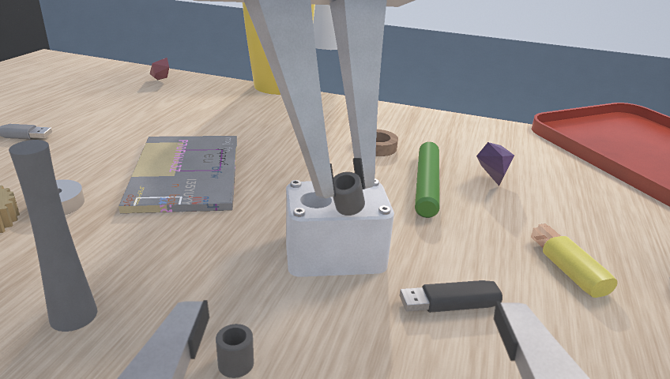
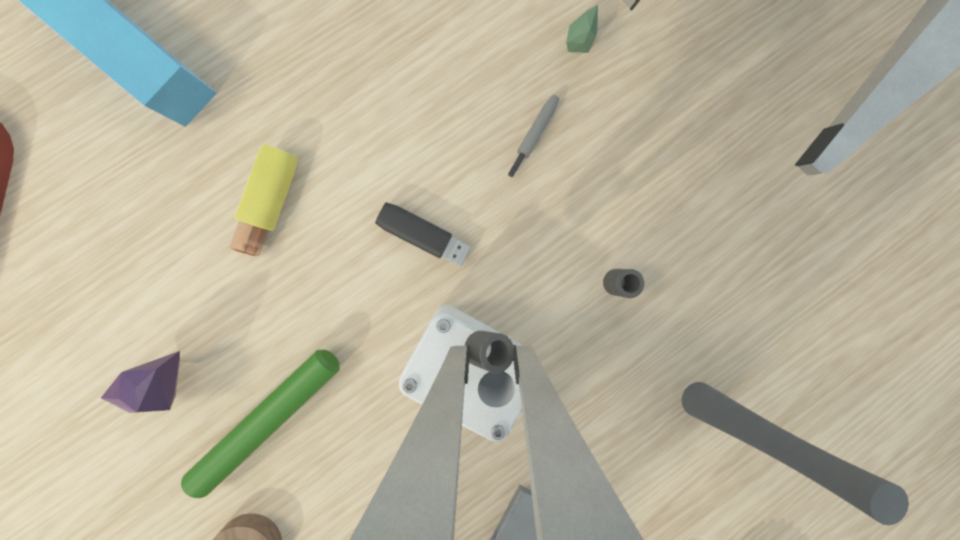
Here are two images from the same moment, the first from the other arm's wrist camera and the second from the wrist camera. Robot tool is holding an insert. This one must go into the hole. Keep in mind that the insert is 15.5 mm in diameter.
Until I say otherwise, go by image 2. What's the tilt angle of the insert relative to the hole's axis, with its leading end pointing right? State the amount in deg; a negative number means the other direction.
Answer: -21.4
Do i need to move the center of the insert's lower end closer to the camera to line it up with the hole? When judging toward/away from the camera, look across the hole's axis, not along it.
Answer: no
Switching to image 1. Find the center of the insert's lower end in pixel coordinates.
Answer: (350, 204)
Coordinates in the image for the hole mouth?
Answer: (316, 199)
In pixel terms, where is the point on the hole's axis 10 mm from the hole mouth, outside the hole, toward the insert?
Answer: (316, 183)
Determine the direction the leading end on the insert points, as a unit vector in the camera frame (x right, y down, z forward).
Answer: [0.18, 0.68, 0.71]
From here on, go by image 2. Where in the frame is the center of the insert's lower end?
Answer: (480, 348)
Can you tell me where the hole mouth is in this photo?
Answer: (496, 388)
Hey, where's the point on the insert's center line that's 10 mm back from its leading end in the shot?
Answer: (490, 351)
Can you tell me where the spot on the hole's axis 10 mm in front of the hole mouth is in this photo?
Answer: (499, 397)
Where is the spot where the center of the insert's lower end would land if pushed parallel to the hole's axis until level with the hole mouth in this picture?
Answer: (479, 345)
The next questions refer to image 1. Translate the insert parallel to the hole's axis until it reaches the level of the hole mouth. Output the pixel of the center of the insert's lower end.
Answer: (349, 212)
